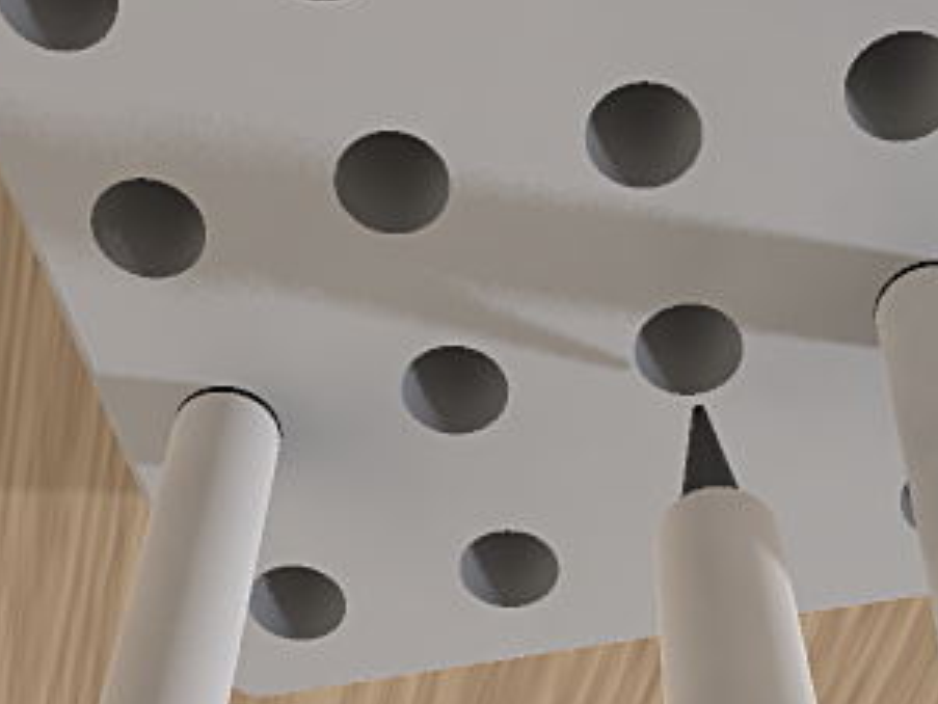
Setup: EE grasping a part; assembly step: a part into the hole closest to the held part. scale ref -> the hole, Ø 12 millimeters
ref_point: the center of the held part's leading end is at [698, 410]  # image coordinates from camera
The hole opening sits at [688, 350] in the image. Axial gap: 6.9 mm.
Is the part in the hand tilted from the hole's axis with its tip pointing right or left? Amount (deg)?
1° left

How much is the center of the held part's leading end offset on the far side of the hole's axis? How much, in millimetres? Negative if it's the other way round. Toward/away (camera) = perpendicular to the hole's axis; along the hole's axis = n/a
+3.3

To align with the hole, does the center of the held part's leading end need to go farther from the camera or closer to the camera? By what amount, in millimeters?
3.3 mm closer

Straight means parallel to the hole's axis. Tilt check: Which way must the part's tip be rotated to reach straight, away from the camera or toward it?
The tip must be rotated 14° toward the camera.

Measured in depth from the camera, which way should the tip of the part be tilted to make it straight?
Toward the camera

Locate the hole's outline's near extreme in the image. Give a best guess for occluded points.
[685, 303]

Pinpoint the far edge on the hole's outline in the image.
[691, 395]

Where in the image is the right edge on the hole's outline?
[743, 346]

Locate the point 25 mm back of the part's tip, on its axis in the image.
[711, 503]

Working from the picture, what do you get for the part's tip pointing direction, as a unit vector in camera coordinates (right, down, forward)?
[0.00, -0.43, 0.90]

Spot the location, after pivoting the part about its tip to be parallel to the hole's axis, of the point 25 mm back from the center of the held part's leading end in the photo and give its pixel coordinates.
[709, 558]

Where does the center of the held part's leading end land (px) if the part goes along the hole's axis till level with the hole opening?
[696, 374]

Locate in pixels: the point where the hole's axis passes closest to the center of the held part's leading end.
[691, 386]
